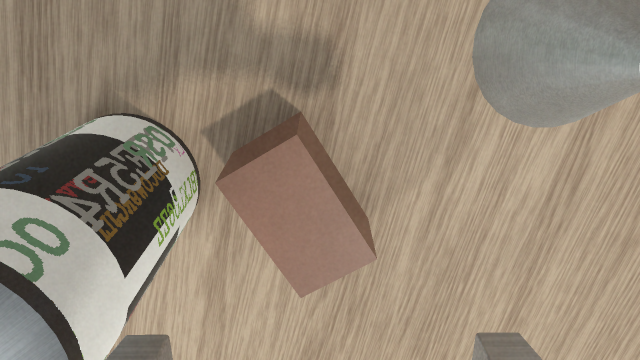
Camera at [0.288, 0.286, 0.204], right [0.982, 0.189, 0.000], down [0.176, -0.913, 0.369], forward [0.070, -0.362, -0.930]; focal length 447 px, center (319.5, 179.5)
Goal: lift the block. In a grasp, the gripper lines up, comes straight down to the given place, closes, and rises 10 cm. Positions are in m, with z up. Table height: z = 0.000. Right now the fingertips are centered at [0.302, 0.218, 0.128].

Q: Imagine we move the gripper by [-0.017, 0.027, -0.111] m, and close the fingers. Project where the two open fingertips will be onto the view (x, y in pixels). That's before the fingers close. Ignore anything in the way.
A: [215, 105] and [370, 103]

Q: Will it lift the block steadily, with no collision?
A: No.

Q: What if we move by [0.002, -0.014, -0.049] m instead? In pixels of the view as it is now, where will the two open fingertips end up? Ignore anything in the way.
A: [220, 277] and [417, 276]

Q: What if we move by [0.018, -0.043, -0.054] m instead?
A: [259, 342] and [437, 341]

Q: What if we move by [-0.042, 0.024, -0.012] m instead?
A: [1, 195] and [304, 193]

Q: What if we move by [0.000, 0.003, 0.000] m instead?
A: [172, 341] and [477, 339]

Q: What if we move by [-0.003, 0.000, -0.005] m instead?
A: [164, 333] and [452, 331]
